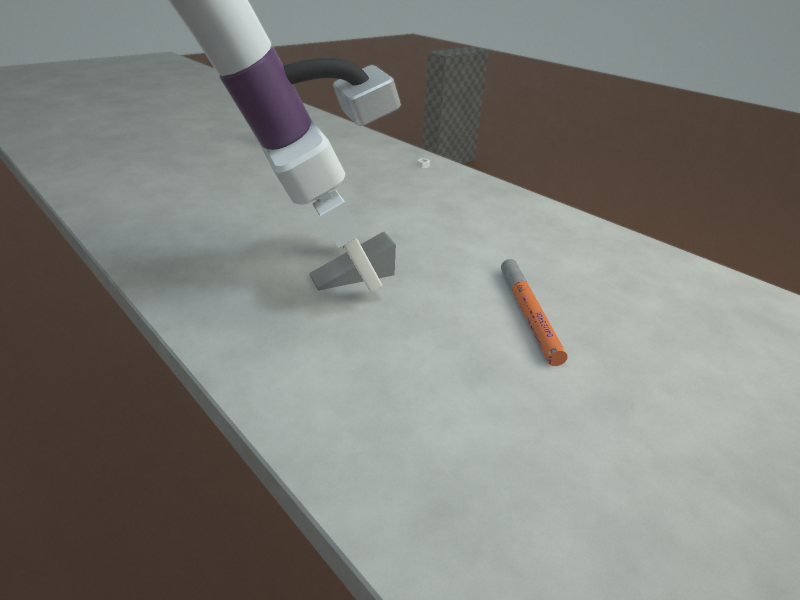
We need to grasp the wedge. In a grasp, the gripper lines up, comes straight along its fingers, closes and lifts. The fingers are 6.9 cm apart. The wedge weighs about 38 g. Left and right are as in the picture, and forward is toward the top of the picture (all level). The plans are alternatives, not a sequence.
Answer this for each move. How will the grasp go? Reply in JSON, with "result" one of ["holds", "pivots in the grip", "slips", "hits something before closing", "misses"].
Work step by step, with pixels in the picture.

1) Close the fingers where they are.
Open fingertips: (349, 245) and (371, 280)
Their height above the table: 1.4 cm
Way in: clear.
The fingers overlap it by 0.8 cm from their tips.
Width at the pads: 2.7 cm
Once gripped, the pads press on it head-on.
Weight: about 38 g
Center of mass: (362, 263)
The pads can hold that.
Answer: {"result": "holds"}

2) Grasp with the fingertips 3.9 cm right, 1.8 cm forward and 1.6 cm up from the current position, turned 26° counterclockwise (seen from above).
Open fingertips: (375, 228) and (427, 252)
Their height above the table: 3.0 cm
Way in: clear.
The fingers overlap it by 0.8 cm from their tips.
They meet a corner or a slope.
That's too steep for friction to hold.
Answer: {"result": "slips"}

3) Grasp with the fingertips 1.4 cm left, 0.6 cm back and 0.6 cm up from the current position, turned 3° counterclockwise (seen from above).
Open fingertips: (333, 242) and (358, 277)
Their height above the table: 2.0 cm
Way in: clear.
Between the pads: nothing. They close 0.4 cm short of it.
Answer: {"result": "misses"}

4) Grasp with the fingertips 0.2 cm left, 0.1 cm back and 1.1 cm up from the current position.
Open fingertips: (347, 236) and (369, 270)
Their height above the table: 2.5 cm
Way in: clear.
Between the pads: nothing. They close 0.3 cm short of it.
Answer: {"result": "misses"}

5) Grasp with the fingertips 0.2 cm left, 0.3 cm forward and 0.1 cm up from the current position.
Open fingertips: (347, 243) and (369, 278)
Their height above the table: 1.5 cm
Way in: clear.
The fingers overlap it by 0.7 cm from their tips.
Width at the pads: 2.7 cm
Once gripped, the pads press on it head-on.
Weight: about 38 g
Center of mass: (362, 263)
The pads can hold that.
Answer: {"result": "holds"}

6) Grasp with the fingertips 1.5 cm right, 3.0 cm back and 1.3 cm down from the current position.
Open fingertips: (361, 272) and (386, 311)
Their height above the table: 0.1 cm
Way in: a finger hits the wedge at (343, 254).
Answer: {"result": "hits something before closing"}
